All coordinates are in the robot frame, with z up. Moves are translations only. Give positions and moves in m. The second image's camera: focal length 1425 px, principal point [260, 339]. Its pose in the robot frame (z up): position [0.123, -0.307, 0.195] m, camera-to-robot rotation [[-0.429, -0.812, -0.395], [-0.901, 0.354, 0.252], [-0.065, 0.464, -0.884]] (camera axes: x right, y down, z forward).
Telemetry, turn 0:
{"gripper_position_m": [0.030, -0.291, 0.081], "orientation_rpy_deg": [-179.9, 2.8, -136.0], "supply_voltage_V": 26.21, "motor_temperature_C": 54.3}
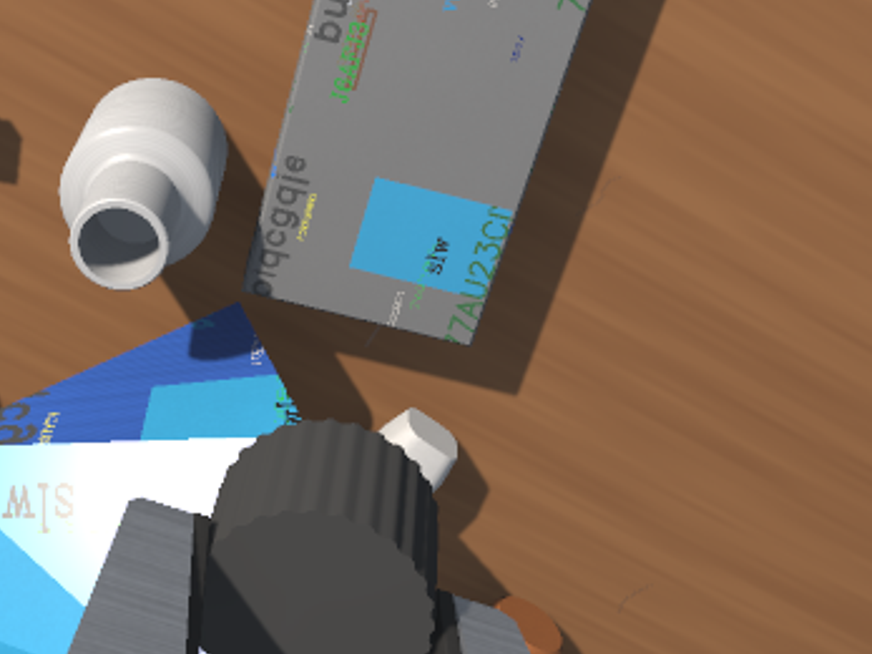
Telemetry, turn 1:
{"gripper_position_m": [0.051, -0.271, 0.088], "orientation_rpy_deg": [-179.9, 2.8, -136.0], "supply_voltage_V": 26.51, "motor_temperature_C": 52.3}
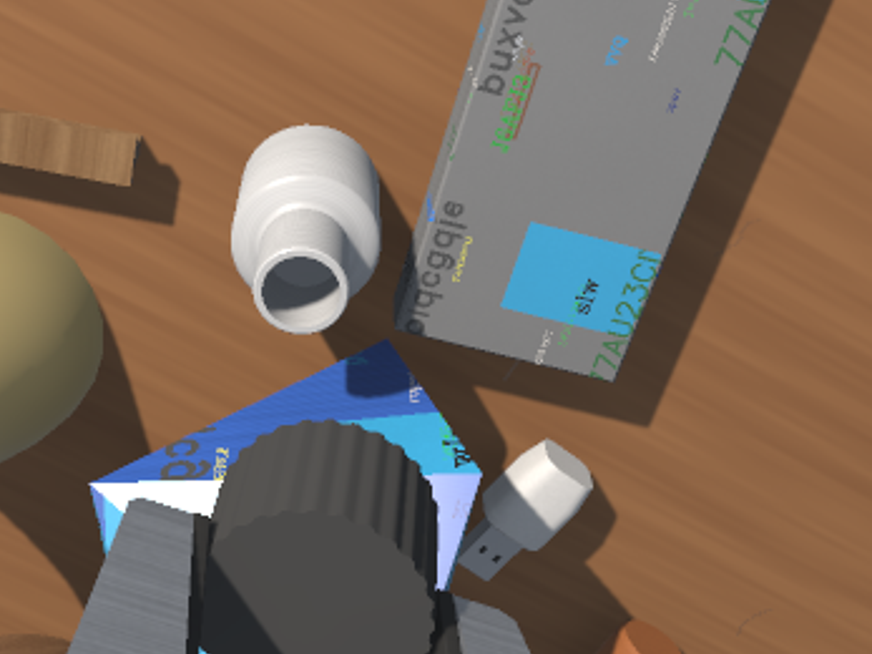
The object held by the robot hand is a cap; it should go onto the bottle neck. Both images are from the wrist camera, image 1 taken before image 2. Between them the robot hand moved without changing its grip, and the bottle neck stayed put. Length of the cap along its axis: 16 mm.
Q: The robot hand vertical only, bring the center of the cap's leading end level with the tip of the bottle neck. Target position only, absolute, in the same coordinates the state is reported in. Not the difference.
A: [0.051, -0.271, 0.004]
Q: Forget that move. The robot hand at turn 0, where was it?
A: [0.030, -0.291, 0.081]
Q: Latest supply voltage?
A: 26.51 V
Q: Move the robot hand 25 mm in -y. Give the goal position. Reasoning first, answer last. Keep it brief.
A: Now at [0.051, -0.271, 0.088]
Move by [0.000, -0.025, 0.000]
x: 0.051 + 0.000 = 0.051
y: -0.271 - 0.025 = -0.296
z: 0.088 + 0.000 = 0.088
Final answer: [0.051, -0.296, 0.088]
